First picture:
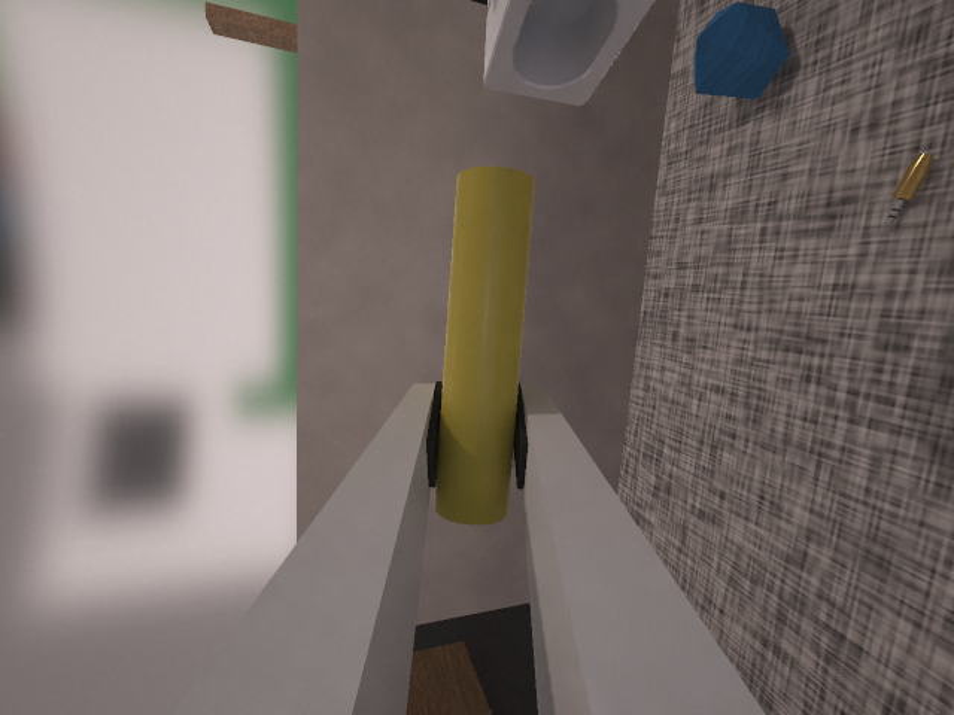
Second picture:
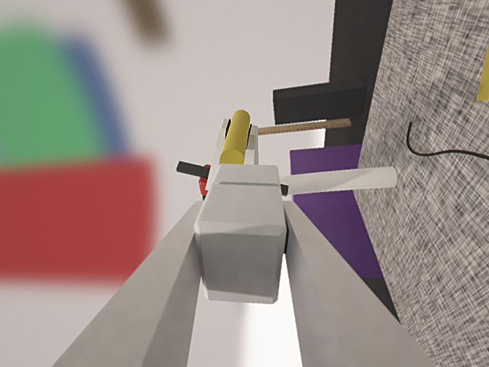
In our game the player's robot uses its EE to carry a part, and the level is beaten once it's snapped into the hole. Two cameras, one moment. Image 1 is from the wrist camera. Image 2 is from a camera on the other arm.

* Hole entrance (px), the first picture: (561, 42)
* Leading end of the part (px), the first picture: (495, 188)
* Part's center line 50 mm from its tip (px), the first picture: (474, 462)
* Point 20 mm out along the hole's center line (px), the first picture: (558, 144)
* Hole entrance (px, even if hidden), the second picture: (247, 197)
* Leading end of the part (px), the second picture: (230, 166)
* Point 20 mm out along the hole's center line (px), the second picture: (250, 176)
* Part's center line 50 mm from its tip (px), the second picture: (239, 127)
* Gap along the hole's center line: 29.5 mm
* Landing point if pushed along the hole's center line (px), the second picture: (222, 194)
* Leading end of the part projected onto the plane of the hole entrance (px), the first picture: (502, 34)
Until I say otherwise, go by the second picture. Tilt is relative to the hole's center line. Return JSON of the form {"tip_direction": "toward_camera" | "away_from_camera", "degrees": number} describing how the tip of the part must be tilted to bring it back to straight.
{"tip_direction": "toward_camera", "degrees": 9}
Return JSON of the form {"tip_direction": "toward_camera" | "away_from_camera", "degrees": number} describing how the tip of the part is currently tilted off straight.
{"tip_direction": "away_from_camera", "degrees": 9}
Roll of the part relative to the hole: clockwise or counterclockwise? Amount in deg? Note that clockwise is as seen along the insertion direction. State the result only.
Counterclockwise, 11°
